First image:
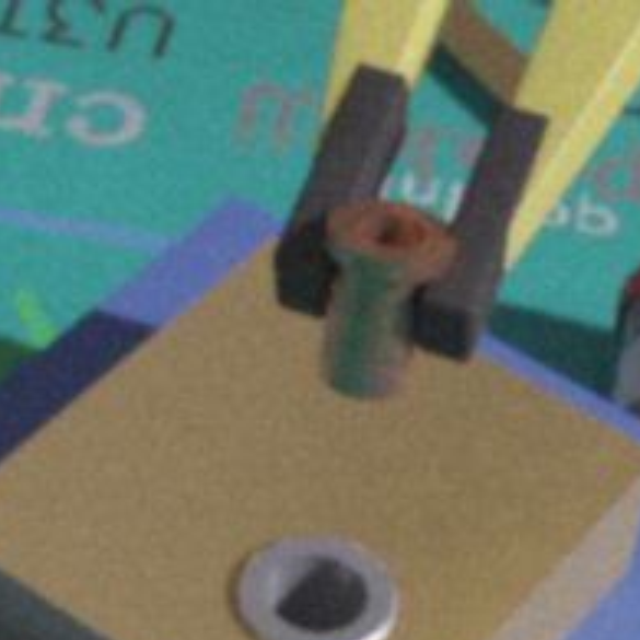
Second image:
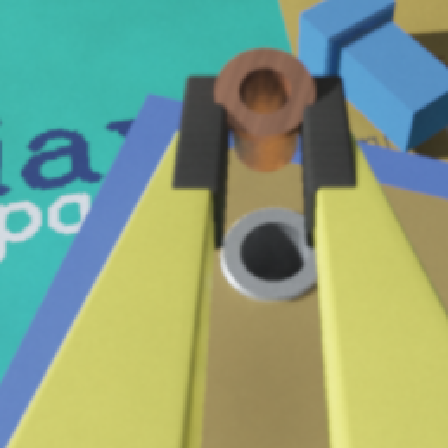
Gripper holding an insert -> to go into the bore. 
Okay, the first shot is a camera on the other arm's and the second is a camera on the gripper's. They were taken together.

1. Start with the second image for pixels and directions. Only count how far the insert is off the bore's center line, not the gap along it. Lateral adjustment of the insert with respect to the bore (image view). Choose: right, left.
Right

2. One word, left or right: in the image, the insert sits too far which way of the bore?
left

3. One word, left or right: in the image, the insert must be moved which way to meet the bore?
right

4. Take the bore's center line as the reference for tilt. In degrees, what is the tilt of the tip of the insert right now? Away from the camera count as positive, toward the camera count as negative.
+13°

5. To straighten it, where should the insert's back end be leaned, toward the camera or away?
It should be leaned away from the camera.

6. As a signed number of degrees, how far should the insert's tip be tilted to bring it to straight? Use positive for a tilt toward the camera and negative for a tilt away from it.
+13°

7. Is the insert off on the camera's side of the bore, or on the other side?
the camera's side
